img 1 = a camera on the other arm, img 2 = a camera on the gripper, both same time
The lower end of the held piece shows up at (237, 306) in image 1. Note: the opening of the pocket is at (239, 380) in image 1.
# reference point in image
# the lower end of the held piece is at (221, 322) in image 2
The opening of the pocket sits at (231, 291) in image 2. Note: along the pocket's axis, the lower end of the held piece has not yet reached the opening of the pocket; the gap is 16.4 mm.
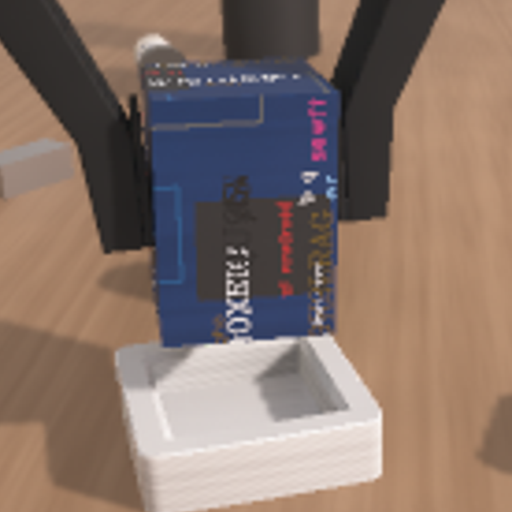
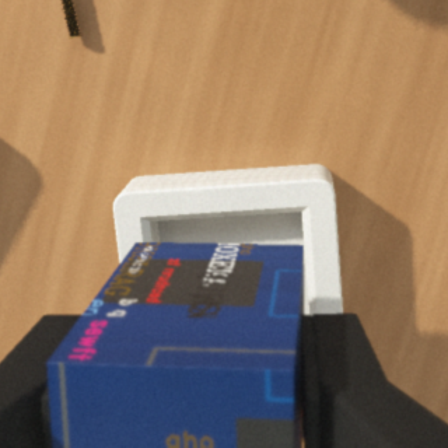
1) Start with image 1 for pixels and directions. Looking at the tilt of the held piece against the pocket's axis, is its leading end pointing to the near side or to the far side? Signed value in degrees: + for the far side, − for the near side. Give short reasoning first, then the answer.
If it were straight, the held piece would be seen about 66° from end-on
It's seen about 66° from end-on
Its back end leans 66 - 66 = 0°
Final answer: 0
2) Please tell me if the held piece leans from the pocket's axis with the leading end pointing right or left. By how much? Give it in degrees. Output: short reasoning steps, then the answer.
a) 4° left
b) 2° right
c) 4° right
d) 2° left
Leading end at (237, 306)
30 mm back along its center line: (234, 150)
If it were straight, that would be at (228, 150)
The difference has a component of 6.2 px right
At about 5.64 px/mm, that's 6.2 / 5.64 = 1.1 mm
Its back end leans asin(1.1 / 30) = 2° that way, so its leading end points left
Final answer: d
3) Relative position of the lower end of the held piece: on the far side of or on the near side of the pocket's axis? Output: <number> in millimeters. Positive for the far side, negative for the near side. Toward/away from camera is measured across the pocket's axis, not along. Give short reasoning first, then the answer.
Image 1: leading end at (237, 306), pocket at (239, 380)
Image 2: leading end at (221, 322), pocket at (231, 291)
Let g be the gap along the axis, d the offset away from image 1's camera, and s the offset to the right in image 1
s ≈ 0.5 mm
In image 1 it looks 13.9 mm out along the axis: 0.88 g + 0.47 d = 13.9
In image 2 it looks 5.7 mm out along the axis: 0.41 g + 0.91 d + 0.1 s = 5.7
Solving: g = 16.4 mm, d = -1.2 mm
Final answer: -1.2
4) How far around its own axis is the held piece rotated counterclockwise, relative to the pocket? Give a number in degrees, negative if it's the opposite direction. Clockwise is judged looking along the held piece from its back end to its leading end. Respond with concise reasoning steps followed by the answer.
Across its leading end, its midline runs from (156, 312) to (317, 299)
Matched to the pocket, that would run from (156, 314) to (316, 297)
So it's rolled about 4° clockwise
Final answer: -4
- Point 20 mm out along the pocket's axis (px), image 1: (233, 286)
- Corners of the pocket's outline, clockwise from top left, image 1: (149, 356), (297, 335), (340, 406), (172, 433)
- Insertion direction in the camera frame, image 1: [0.05, 0.93, 0.37]
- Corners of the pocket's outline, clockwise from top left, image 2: (148, 223), (301, 213), (312, 358), (164, 366)
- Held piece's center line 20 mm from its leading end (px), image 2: (203, 380)
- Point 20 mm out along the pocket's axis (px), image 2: (221, 338)
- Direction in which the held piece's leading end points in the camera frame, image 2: [0.08, -0.17, 0.98]
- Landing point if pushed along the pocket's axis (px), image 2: (229, 286)
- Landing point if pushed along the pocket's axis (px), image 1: (242, 383)
